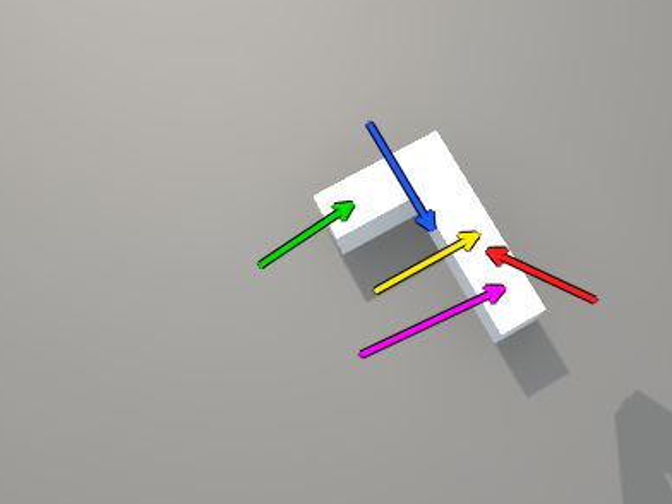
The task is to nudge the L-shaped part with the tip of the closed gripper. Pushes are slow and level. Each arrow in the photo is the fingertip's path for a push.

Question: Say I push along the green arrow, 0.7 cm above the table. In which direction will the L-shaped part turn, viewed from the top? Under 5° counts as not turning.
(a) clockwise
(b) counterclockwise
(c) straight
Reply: a
